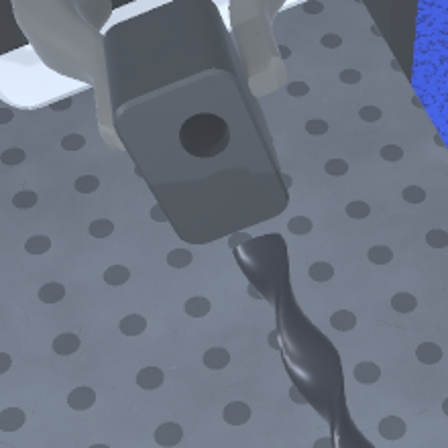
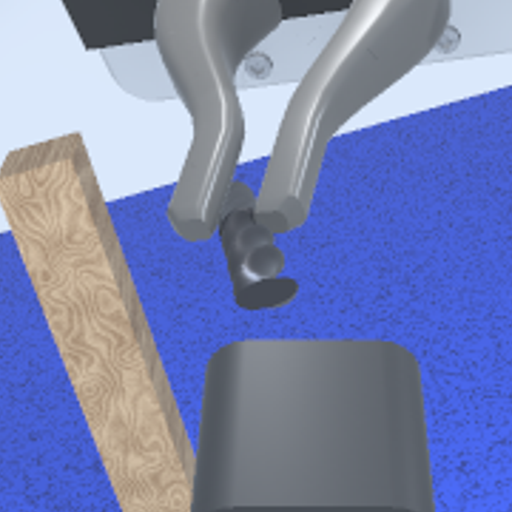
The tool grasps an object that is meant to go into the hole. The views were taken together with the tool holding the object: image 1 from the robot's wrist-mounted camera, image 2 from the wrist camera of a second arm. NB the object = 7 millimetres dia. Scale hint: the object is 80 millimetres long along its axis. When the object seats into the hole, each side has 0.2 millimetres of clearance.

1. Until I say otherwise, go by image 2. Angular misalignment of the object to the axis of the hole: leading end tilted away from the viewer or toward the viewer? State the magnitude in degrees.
toward, 21.4 degrees
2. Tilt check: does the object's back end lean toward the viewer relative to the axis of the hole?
no
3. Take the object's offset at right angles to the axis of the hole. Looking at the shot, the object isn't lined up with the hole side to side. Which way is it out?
Left
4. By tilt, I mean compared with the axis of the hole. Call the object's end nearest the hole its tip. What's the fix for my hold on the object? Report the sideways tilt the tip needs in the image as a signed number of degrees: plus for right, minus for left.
-4.8°
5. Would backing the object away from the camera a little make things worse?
Yes
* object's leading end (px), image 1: [257, 243]
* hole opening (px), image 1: [205, 135]
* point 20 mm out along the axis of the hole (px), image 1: [224, 220]
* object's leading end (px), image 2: [266, 293]
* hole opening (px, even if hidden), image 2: [293, 419]
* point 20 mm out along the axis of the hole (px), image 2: [295, 301]
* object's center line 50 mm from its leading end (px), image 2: [242, 227]
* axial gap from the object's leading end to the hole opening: 0.0246 m
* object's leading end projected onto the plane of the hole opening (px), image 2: [259, 435]
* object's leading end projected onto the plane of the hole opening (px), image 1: [229, 137]
